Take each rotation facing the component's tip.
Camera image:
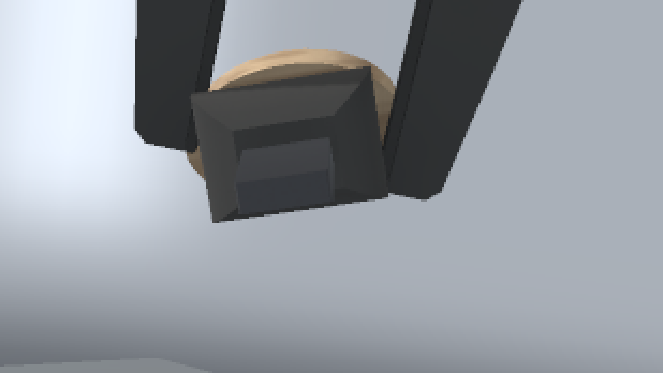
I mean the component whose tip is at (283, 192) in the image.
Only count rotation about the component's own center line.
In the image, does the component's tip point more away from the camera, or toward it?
toward
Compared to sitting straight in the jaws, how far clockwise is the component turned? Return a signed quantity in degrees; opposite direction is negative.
-21
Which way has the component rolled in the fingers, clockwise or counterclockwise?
counterclockwise
